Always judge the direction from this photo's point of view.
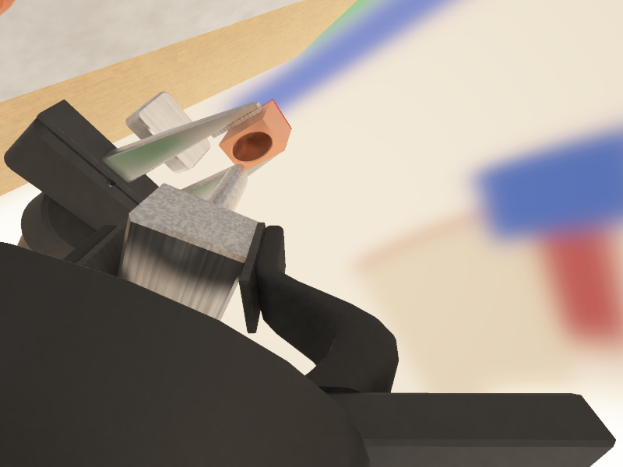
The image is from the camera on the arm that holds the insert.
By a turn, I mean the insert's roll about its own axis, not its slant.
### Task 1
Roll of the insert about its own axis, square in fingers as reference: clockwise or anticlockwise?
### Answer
Clockwise
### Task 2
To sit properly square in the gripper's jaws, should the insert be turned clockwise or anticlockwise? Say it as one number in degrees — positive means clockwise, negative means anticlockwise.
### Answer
-26.1
